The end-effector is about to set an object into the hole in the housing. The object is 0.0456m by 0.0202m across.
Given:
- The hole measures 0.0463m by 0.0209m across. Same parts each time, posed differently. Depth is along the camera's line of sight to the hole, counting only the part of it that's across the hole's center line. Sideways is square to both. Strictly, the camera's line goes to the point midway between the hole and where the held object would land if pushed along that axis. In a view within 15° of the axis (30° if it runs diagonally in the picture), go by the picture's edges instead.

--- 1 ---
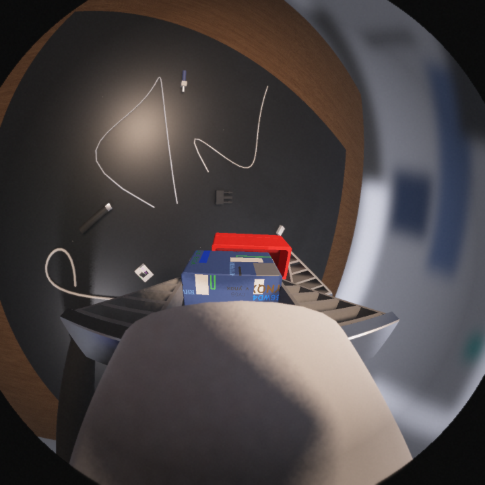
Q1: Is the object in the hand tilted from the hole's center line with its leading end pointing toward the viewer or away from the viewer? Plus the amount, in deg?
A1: 4° away
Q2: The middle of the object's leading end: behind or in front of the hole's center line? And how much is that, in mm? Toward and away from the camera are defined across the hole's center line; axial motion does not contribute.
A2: 1.9 mm in front
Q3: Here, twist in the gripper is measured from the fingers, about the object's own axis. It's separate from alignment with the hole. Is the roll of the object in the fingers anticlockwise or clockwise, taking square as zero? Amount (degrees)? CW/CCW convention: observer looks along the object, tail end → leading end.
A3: 0°
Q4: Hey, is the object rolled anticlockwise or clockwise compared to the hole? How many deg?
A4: 1° anticlockwise
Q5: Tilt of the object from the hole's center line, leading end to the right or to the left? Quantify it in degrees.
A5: 0°
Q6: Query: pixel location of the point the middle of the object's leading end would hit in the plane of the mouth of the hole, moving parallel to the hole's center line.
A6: (231, 264)
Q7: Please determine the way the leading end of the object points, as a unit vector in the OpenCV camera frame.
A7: [-0.03, -0.26, 0.96]

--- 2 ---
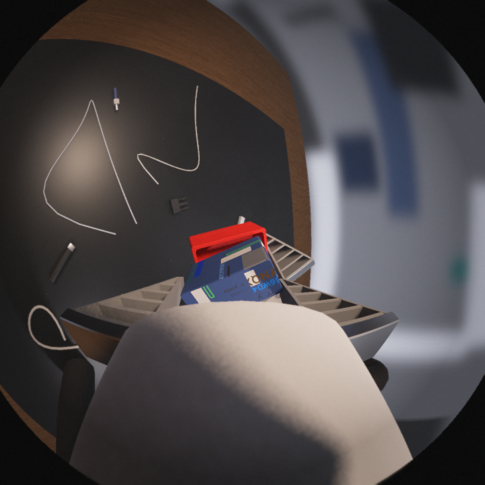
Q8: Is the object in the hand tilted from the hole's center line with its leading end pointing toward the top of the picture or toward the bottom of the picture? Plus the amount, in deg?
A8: 2° up
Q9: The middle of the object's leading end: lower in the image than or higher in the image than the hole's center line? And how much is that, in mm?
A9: 2.7 mm lower
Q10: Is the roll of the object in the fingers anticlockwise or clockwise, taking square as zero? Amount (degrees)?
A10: 27° anticlockwise
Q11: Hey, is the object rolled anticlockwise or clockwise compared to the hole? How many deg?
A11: 16° anticlockwise
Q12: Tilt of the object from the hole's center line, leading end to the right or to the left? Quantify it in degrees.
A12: 17° right
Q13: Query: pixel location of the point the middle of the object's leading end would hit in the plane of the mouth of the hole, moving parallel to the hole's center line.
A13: (227, 259)
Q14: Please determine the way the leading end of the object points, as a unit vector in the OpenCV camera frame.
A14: [-0.05, -0.33, 0.94]

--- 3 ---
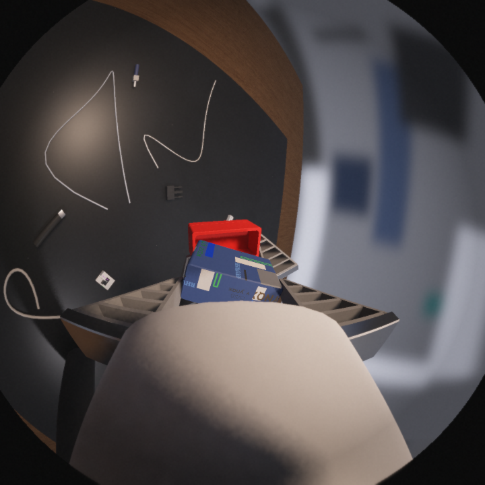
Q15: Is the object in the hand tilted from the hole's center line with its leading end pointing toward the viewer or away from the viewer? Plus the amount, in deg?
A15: 13° away
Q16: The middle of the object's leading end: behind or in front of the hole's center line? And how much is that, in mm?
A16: 0.2 mm behind
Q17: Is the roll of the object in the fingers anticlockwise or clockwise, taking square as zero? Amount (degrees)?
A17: 16° clockwise
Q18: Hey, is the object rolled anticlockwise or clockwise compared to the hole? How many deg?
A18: 16° clockwise
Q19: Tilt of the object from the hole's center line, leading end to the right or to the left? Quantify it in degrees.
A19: 15° right
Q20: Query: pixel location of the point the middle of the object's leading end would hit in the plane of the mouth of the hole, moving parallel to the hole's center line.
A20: (222, 252)
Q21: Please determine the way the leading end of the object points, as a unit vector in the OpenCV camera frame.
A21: [-0.05, -0.33, 0.94]

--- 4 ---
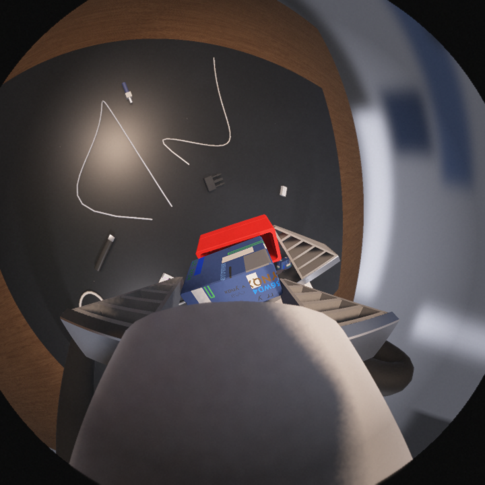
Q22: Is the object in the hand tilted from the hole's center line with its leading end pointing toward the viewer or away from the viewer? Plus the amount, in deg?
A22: 5° away
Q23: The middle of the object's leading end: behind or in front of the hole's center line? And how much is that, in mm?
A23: 1.0 mm behind
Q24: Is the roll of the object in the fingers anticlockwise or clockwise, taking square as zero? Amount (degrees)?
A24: 24° anticlockwise
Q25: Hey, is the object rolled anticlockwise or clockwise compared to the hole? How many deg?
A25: 3° anticlockwise
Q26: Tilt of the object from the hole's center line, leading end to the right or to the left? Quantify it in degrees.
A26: 1° right
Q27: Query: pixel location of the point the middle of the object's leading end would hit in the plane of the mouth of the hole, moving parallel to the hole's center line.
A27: (230, 259)
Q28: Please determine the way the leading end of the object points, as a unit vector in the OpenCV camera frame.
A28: [-0.05, -0.38, 0.92]
